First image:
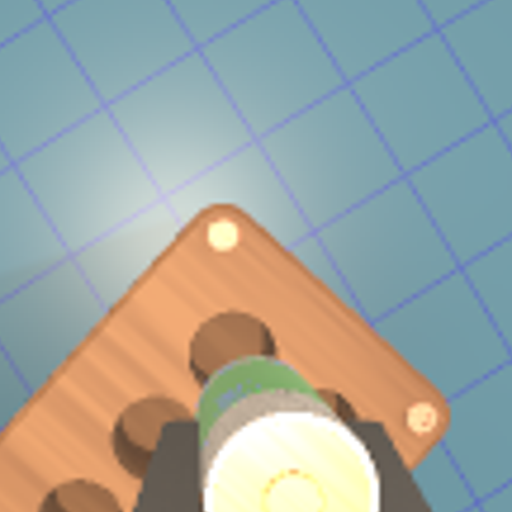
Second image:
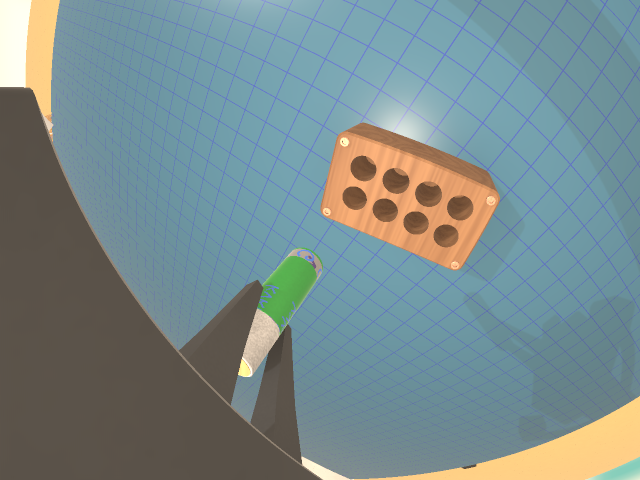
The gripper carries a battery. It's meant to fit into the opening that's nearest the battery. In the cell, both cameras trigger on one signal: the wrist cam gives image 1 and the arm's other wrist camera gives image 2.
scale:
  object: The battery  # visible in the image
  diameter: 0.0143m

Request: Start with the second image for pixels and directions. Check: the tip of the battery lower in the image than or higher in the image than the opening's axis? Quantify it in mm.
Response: higher, 0.5 mm
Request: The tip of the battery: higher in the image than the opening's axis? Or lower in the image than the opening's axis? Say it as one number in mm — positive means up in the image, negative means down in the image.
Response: 0.5
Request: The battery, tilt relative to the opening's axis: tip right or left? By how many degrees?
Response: 0°
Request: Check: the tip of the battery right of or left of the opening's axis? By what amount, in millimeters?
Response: right, 1.0 mm
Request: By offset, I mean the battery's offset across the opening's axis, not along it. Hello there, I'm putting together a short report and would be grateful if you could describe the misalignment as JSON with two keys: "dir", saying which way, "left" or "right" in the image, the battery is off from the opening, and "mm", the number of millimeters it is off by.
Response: {"dir": "right", "mm": 1.0}
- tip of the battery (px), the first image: x=256, y=416
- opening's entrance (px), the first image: x=233, y=355
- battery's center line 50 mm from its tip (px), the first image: x=292, y=500
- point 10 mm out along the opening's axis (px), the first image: x=235, y=361
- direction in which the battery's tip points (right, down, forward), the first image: [0.00, -0.12, 0.99]
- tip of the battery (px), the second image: x=306, y=262
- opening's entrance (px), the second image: x=354, y=198
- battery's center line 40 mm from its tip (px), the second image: x=249, y=336
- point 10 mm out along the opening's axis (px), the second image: x=349, y=205
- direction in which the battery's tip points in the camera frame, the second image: [0.39, -0.49, 0.78]
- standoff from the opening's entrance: 67.0 mm
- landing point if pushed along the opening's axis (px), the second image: x=356, y=197
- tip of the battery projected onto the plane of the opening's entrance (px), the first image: x=232, y=362
